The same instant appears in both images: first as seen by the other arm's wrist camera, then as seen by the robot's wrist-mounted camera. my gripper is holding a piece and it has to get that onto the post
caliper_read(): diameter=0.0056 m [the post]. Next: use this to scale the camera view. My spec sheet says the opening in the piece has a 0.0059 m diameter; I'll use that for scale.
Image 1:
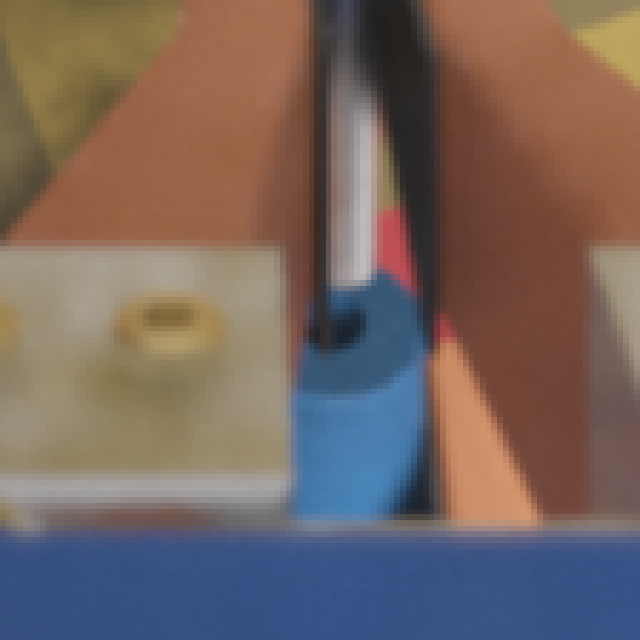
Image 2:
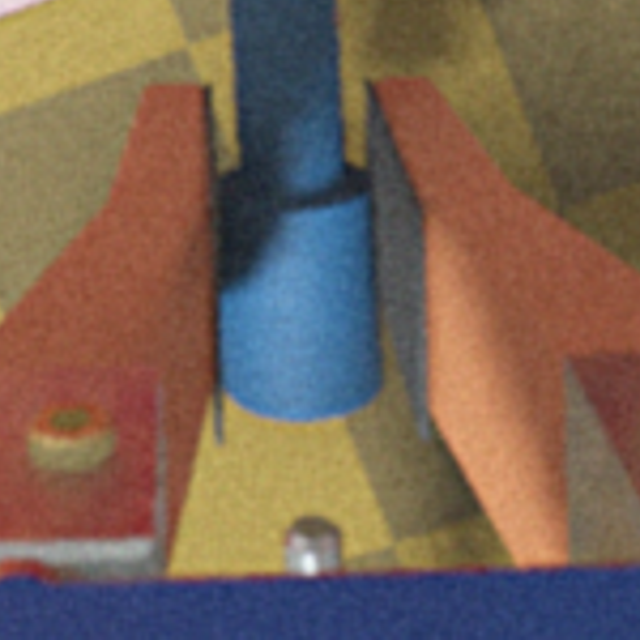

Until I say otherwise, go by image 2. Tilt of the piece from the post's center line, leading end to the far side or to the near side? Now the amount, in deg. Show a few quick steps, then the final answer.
If it were straight, the piece would be seen about 62° from end-on
It's seen about 64° from end-on
Its back end leans 64 - 62 = 2° to the far side, so its leading end points to the near side
Final answer: near side, 2 degrees

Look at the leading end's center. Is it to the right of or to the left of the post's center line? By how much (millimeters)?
left, 0.1 mm

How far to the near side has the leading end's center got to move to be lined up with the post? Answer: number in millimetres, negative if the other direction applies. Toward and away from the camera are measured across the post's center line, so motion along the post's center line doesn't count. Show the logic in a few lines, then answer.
Image 2: leading end at (303, 381), post at (312, 526)
Image 1: leading end at (330, 321), post at (339, 269)
Let g be the gap along the axis, d the offset away from image 2's camera, and s the offset to the right in image 2
s ≈ -0.1 mm
In image 2 it looks 11.7 mm out along the axis: 0.85 g + 0.53 d = 11.7
In image 1 it looks 3.9 mm out along the axis: 0.74 g - 0.67 d + 0.08 s = 3.9
Solving: g = 10.3 mm, d = 5.5 mm
Final answer: 5.5
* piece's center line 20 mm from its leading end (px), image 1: (325, 508)
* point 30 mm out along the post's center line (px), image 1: (333, 571)
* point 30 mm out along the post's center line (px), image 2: (293, 199)
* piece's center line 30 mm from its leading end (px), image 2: (286, 65)
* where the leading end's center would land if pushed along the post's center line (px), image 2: (309, 489)
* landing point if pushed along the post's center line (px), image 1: (332, 216)
